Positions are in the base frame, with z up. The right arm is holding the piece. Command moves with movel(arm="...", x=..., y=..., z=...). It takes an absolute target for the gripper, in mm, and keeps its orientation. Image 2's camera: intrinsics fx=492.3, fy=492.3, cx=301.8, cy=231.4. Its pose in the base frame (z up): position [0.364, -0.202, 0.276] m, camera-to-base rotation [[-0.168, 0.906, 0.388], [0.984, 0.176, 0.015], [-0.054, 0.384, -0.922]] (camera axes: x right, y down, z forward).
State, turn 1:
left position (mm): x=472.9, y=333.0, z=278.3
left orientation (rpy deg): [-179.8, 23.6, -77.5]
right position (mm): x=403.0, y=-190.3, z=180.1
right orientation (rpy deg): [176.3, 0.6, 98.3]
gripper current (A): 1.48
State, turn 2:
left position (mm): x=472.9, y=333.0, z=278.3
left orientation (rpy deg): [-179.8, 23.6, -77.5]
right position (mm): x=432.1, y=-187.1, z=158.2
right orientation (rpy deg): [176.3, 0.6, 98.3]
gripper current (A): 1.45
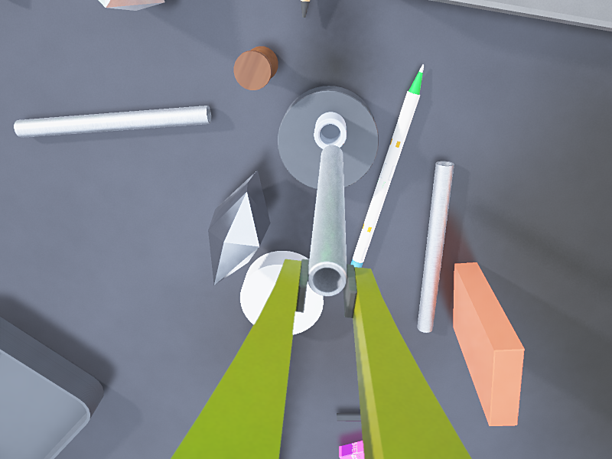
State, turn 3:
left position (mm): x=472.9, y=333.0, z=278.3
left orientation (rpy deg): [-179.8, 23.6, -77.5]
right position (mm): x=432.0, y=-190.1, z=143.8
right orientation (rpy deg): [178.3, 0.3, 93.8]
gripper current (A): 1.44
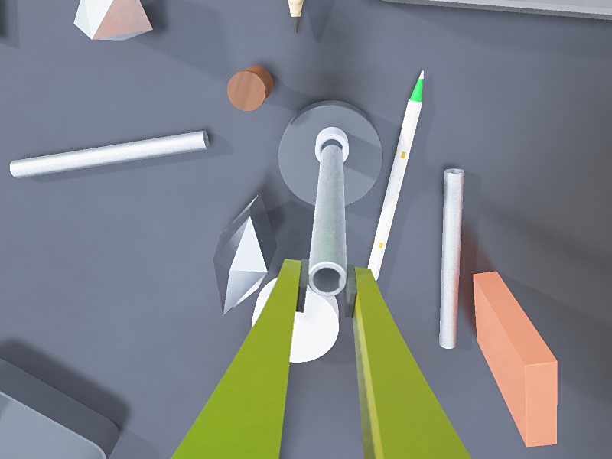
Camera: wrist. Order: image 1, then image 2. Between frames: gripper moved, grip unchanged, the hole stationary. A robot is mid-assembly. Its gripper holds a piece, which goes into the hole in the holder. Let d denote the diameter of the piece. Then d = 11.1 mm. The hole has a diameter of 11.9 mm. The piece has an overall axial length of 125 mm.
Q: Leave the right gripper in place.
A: movel(arm="right", x=432.0, y=-190.1, z=143.8)
